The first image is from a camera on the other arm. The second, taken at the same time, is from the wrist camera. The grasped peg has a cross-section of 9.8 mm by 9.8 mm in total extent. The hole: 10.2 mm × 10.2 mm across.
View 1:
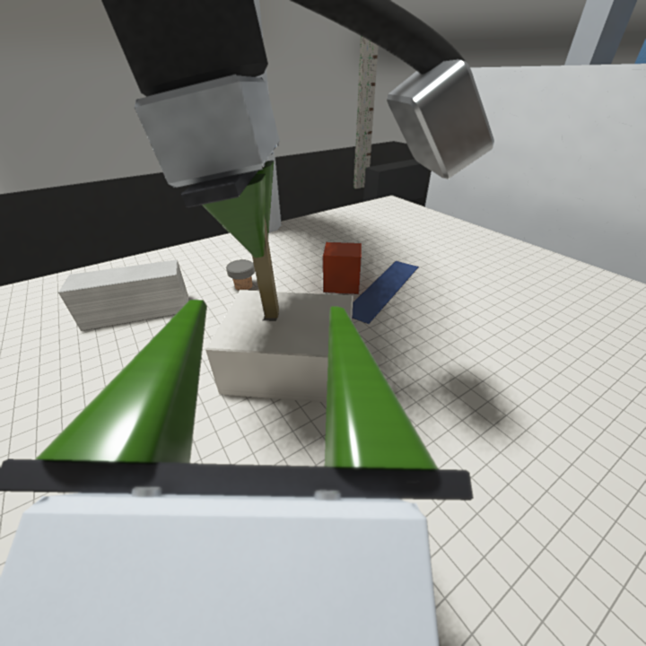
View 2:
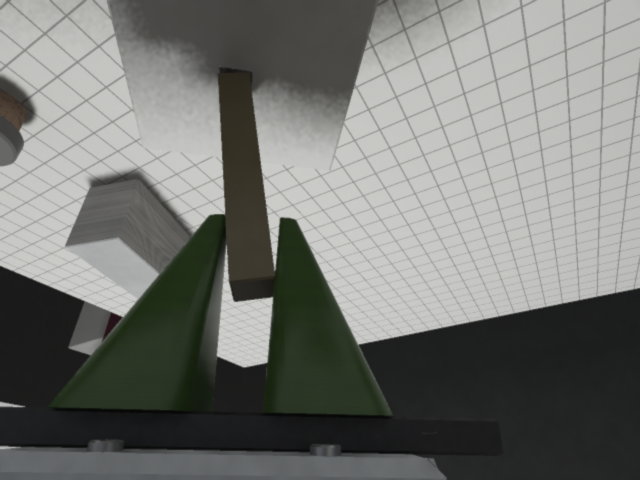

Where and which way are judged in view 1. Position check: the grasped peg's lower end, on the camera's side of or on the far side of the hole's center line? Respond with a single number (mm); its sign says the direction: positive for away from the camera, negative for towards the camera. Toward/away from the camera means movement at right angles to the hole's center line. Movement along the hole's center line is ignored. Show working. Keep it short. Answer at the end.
View 1: leading end at (272, 313), hole at (270, 316)
View 2: leading end at (235, 85), hole at (235, 83)
Let g be the gap along the axis, d the offset away from view 1's camera, and s the offset to the right in view 1
s ≈ 1.2 mm
In view 1 it looks 2.0 mm out along the axis: 0.81 g + 0.58 d = 2.0
In view 2 it looks -0.1 mm across the axis (right is positive): -0.9 d - 0.44 s = -0.1
Solving: g = 2.8 mm, d = -0.5 mm
Answer: -0.5
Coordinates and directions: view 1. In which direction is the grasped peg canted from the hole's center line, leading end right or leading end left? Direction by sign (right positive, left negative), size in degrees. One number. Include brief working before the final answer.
Leading end at (272, 313)
30 mm back along its center line: (266, 282)
If it were straight, that would be at (267, 277)
The difference has a component of 1.7 px left
At about 1.5 px/mm, that's 1.7 / 1.5 = 1.1 mm
Its rear end leans asin(1.1 / 30) = 2° that way, so its leading end points right
Answer: 2
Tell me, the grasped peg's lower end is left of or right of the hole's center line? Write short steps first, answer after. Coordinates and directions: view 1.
Leading end at (272, 313), hole at (270, 316)
Gap along the axis ≈ 2.7 mm
Pushed straight in, it lands at (272, 316)
Its miss has a component of 1.6 px right
Scale that way ≈ 1.36 px/mm
Offset = 1.6 / 1.36 = 1.2 mm
Answer: Right
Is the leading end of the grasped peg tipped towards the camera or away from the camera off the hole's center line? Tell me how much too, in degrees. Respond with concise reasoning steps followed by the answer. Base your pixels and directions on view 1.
Leading end at (272, 313)
30 mm back along its center line: (266, 282)
If it were straight, that would be at (267, 277)
The difference has a component of 3.5 px towards the camera
At about 0.73 px/mm, that's 3.5 / 0.73 = 4.8 mm
Its rear end leans asin(4.8 / 30) = 9° that way, so its leading end points away from the camera
Answer: 9 degrees away
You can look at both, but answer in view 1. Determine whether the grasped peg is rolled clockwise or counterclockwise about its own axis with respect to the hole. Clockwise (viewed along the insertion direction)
Counterclockwise
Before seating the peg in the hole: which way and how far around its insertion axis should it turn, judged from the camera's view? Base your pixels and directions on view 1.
clockwise 6°
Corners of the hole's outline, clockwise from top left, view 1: (265, 312), (279, 313), (276, 321), (262, 320)
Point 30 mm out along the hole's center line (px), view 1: (266, 281)
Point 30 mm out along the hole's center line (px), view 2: (224, 146)
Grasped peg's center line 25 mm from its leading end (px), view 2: (239, 138)
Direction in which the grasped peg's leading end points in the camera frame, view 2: [-0.17, -0.82, 0.55]
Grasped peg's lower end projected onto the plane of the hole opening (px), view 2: (236, 80)
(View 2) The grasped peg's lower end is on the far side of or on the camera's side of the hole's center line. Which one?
Camera's side
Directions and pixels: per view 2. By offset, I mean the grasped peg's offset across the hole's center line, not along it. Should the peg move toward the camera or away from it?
away
